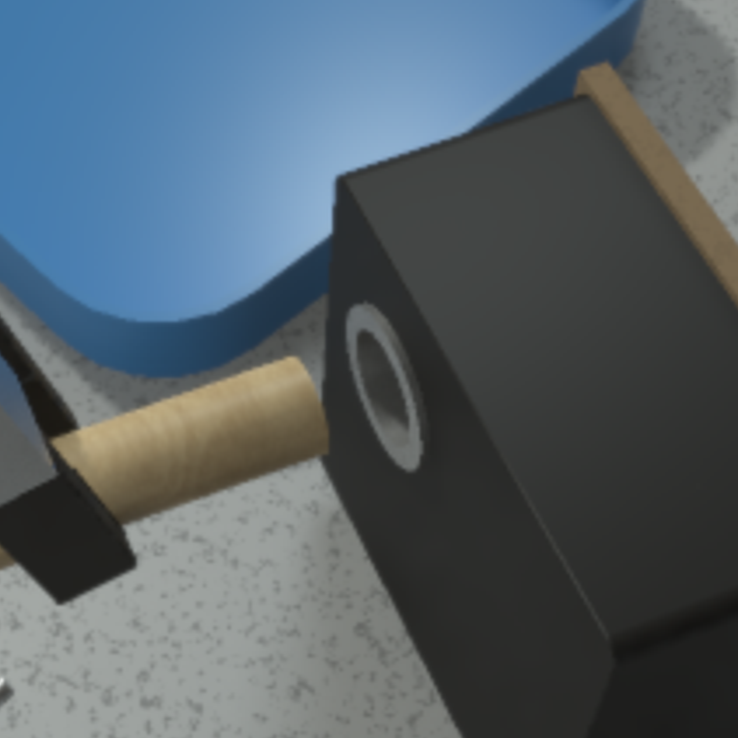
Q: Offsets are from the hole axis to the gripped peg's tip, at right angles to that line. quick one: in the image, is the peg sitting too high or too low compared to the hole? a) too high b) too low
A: a
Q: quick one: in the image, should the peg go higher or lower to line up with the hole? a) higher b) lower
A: b
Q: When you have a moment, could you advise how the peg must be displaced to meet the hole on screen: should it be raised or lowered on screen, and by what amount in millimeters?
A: Lowered, 2 mm
